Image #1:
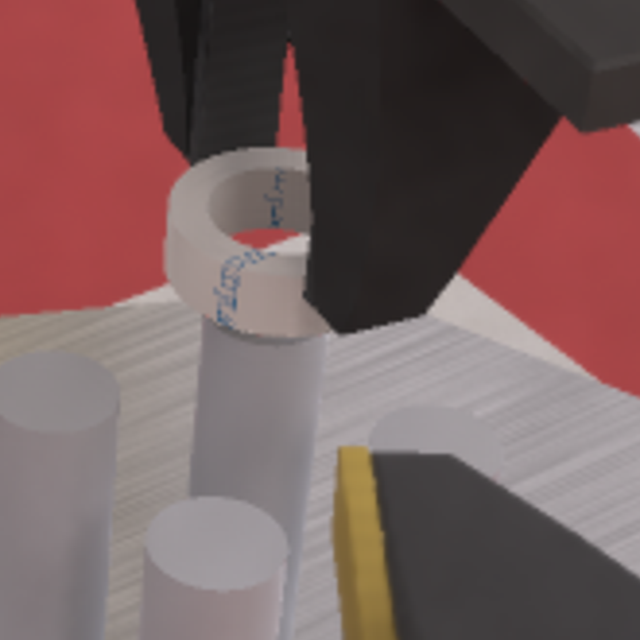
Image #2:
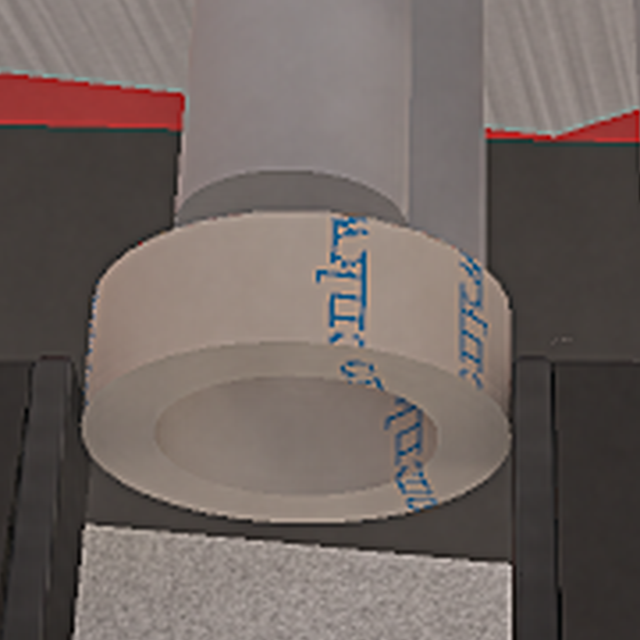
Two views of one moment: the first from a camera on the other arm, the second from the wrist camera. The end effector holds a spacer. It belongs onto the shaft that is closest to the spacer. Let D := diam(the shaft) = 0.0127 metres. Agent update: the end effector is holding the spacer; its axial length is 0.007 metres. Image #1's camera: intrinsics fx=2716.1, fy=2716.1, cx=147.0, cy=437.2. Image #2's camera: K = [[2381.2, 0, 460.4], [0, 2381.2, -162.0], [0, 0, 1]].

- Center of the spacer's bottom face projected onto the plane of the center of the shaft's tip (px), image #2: (306, 228)
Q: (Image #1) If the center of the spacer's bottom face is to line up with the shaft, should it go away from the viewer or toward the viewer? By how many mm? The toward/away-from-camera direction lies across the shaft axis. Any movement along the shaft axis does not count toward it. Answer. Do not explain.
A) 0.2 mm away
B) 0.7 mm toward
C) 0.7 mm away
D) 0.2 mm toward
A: C
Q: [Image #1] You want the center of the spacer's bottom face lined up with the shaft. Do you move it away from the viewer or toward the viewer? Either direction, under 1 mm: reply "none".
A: none
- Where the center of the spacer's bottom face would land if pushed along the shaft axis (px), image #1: (272, 312)
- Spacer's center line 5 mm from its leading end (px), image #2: (298, 397)
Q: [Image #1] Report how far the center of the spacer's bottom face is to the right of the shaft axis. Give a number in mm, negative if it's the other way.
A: +0.5
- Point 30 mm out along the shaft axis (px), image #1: (295, 45)
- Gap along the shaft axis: 5.0 mm
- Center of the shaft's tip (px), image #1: (268, 307)
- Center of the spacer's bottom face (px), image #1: (276, 271)
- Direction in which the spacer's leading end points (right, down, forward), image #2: [0.00, -0.79, 0.62]
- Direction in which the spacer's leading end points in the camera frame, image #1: [-0.06, 0.78, 0.63]
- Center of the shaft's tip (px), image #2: (291, 229)
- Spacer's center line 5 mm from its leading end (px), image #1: (281, 229)
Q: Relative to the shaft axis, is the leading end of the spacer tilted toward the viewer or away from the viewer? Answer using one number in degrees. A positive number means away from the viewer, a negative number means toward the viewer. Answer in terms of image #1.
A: 0
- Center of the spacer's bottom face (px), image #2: (302, 310)
